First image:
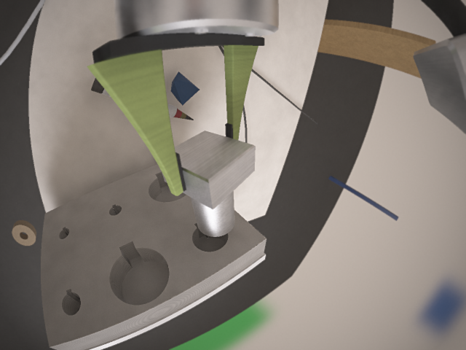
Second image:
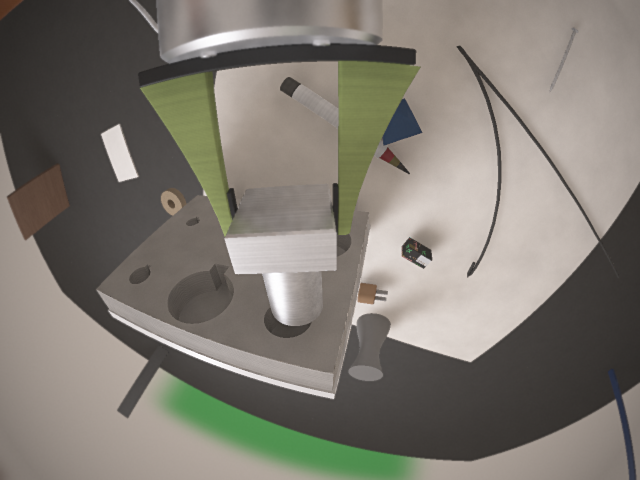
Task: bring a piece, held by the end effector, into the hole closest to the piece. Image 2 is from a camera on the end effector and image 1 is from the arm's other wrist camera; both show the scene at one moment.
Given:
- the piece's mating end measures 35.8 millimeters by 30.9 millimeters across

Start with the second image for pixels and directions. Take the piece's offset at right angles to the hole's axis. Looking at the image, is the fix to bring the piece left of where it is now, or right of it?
The fix is to bring it left.
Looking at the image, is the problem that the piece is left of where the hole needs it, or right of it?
It's right of it.
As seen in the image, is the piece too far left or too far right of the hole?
Too far right
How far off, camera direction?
3.4 mm too close to the camera.
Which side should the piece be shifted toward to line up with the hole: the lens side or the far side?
the far side
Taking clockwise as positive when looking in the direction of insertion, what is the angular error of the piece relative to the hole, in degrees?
-16°
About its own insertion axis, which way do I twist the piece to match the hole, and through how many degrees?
Clockwise, through 16 degrees.
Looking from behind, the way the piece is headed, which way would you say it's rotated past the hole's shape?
Counterclockwise.
